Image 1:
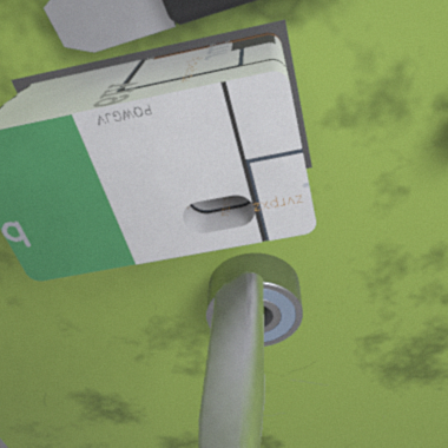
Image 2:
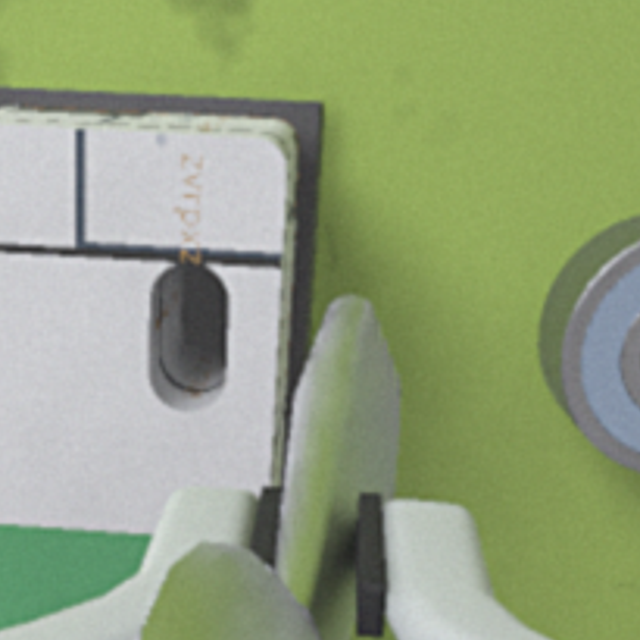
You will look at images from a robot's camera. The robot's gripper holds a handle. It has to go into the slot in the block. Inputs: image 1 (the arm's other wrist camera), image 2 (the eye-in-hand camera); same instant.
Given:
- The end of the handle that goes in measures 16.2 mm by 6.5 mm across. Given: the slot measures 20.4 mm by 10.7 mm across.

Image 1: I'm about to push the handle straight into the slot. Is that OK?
No. Swing the handle's rear end 3° away from the camera, pivoting on its leading end. Twist it 24° clockwise, as seen from its rear end. Move the handle 7.3 mm left and 22.4 mm toward the camera. Then guide it straight in.

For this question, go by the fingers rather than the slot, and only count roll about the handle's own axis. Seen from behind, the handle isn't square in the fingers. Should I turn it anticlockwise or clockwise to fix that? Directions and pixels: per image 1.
clockwise

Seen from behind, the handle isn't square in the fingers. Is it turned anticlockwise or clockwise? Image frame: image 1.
anticlockwise
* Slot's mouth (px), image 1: (218, 214)
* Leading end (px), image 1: (239, 281)
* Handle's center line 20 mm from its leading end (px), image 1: (236, 330)
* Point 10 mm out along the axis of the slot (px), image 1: (216, 235)
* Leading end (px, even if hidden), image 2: (365, 349)
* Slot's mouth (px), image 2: (188, 338)
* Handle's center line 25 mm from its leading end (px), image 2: (354, 399)
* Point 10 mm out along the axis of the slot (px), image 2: (178, 356)
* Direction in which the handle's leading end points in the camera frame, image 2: [0.14, -0.32, 0.94]
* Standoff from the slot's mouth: 1.6 mm
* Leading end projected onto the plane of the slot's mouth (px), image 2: (365, 346)
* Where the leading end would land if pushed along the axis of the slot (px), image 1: (239, 277)

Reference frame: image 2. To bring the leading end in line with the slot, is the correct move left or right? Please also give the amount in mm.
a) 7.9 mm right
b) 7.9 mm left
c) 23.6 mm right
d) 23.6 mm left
d

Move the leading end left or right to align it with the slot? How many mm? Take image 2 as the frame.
23.6 mm left

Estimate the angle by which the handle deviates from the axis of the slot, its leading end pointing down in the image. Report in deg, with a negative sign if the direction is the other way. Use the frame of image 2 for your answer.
0

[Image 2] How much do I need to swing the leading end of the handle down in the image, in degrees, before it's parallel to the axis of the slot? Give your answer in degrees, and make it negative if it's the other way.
0
